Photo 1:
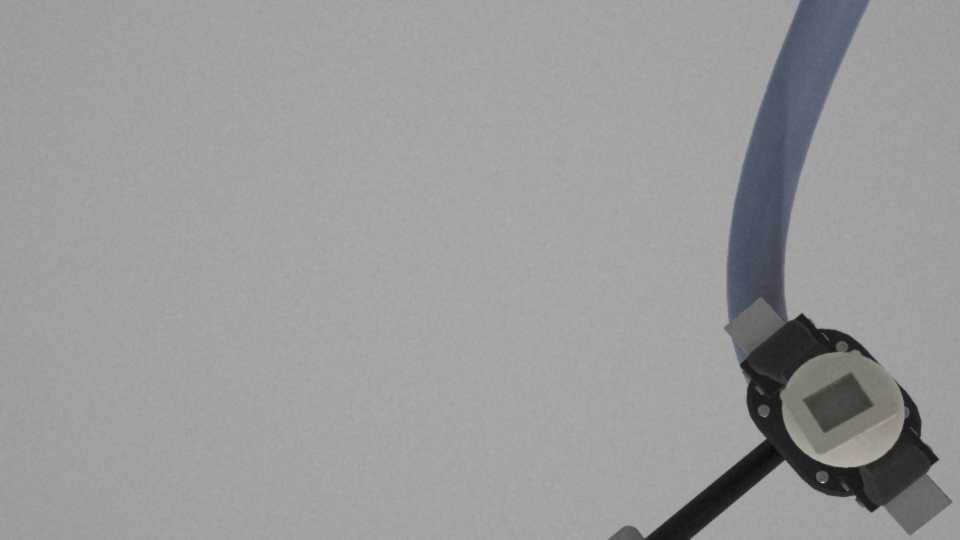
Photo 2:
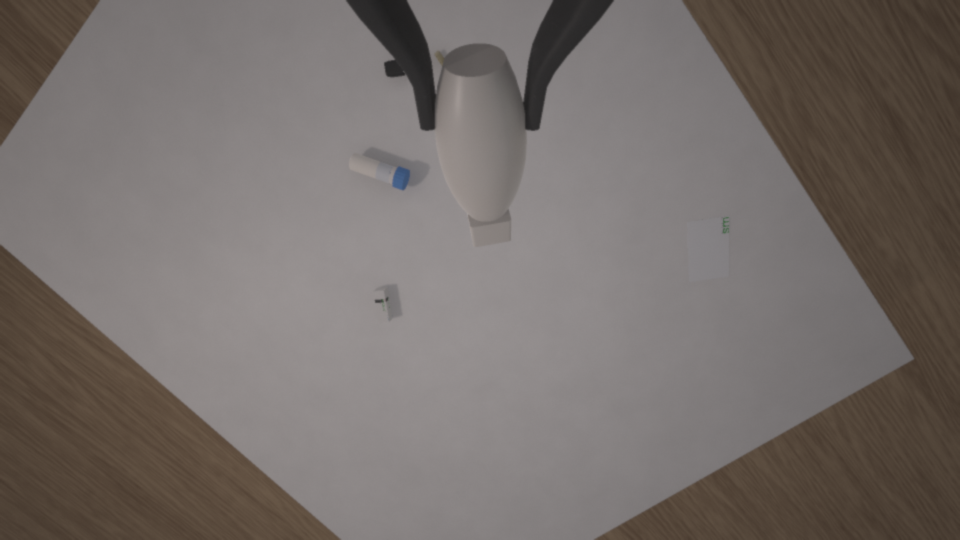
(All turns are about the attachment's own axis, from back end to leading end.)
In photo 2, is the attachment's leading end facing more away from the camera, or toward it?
away
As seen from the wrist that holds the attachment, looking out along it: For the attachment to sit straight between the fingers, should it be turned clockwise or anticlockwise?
clockwise
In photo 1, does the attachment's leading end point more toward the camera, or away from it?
toward
